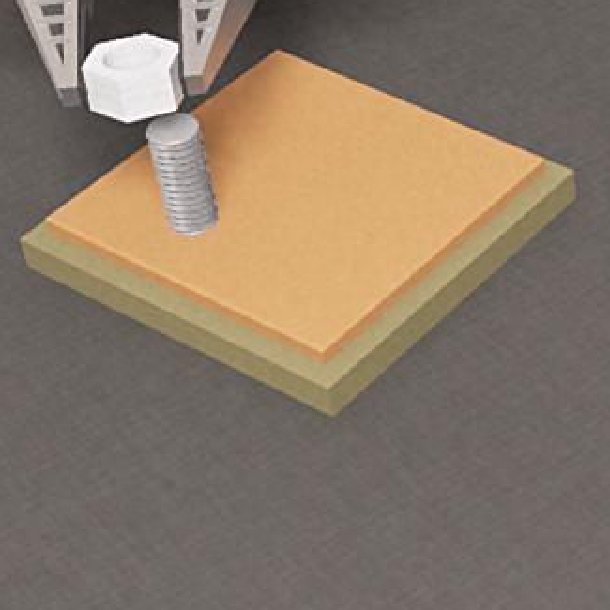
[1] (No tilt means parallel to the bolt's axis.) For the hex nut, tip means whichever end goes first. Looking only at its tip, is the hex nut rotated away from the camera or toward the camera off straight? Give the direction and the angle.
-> Toward the camera, 8°

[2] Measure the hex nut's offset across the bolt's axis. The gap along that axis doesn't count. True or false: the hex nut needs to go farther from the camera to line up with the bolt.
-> False

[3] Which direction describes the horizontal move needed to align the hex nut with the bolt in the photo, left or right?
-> Right
